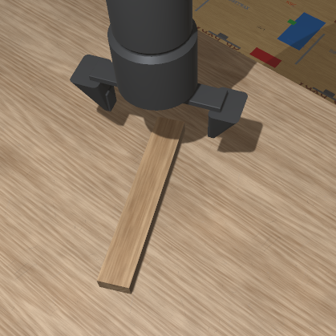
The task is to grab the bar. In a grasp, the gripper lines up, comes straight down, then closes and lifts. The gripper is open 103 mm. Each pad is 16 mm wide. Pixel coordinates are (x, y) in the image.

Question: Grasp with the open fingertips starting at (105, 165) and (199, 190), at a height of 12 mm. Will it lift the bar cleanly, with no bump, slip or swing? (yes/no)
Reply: yes
